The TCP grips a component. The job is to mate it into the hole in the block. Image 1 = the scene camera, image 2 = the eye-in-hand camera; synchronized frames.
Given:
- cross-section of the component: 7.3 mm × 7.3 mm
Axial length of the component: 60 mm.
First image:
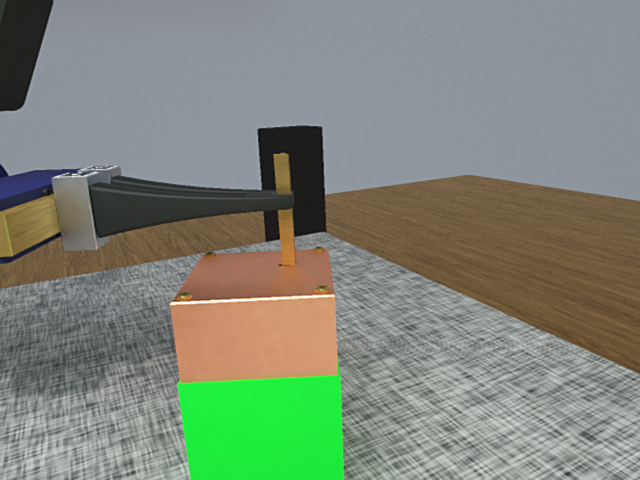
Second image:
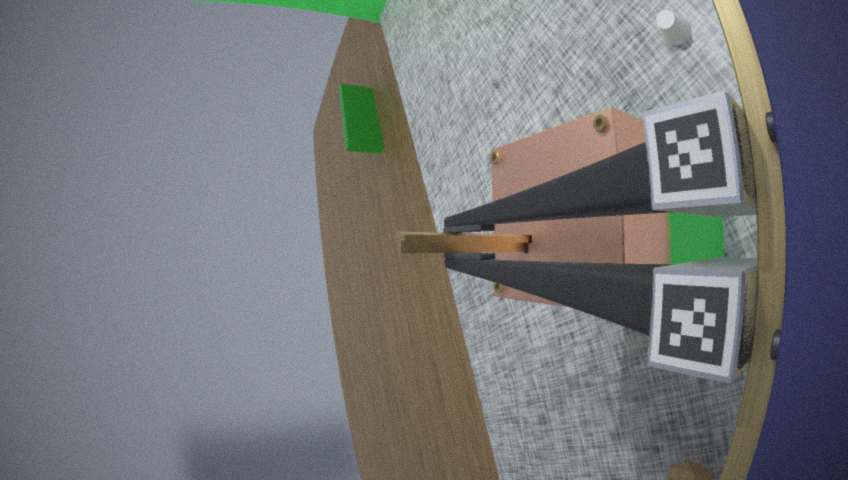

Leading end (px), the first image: (290, 263)
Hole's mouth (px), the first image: (286, 263)
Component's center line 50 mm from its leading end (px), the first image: (283, 172)
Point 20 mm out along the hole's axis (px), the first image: (284, 228)
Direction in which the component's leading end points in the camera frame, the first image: [0.05, 0.96, 0.28]
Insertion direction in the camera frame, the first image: [0.04, 0.96, 0.27]
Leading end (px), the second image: (522, 243)
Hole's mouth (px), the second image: (525, 244)
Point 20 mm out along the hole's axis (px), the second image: (490, 244)
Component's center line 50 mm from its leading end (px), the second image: (423, 243)
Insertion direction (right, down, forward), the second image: [0.89, 0.00, 0.46]
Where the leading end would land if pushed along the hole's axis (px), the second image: (522, 243)
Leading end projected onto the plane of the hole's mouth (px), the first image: (290, 263)
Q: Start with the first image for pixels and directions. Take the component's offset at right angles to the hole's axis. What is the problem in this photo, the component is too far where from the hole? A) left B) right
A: B
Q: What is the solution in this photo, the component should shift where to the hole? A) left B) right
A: A
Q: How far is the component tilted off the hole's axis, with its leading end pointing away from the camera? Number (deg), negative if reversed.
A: 1
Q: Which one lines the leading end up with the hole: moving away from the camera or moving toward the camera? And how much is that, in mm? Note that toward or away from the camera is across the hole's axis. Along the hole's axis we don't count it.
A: Away, 0.5 mm
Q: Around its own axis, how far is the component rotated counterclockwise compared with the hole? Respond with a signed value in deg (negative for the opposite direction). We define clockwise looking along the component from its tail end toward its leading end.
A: -11
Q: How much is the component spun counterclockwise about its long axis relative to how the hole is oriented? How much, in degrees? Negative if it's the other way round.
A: -11
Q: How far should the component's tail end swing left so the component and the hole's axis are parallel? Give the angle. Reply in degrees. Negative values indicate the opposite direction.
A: -1
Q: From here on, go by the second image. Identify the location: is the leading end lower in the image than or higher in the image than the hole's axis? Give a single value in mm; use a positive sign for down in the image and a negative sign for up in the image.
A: -0.4
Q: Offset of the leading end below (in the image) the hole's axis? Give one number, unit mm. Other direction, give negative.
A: -0.4
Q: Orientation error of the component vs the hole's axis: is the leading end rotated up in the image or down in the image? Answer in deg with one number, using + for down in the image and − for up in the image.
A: 1
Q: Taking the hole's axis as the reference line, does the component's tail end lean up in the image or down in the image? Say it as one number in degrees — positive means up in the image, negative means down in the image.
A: 1
